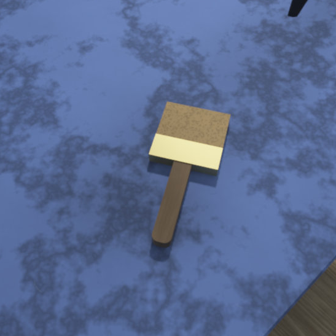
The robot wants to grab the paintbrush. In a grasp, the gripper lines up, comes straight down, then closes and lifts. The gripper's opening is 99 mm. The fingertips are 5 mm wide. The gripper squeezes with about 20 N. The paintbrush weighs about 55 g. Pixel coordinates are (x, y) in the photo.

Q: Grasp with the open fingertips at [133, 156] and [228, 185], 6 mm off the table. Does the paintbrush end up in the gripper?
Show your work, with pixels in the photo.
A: Way in: clear.
The fingers overlap it by 6 mm from their tips.
Width at the pads: 17 mm
Once gripped, the pads press on it head-on.
Weight: about 55 g
Center of mass: [185, 155], 18 mm horizontally from the middle of where it's gripped
The pads can hold that.
Answer: Yes.
